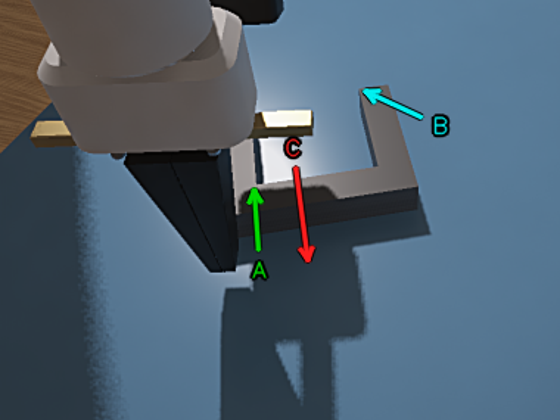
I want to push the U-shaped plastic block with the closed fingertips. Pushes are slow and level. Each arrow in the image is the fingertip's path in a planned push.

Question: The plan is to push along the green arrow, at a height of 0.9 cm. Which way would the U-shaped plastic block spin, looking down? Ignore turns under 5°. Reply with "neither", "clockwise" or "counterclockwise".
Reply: clockwise
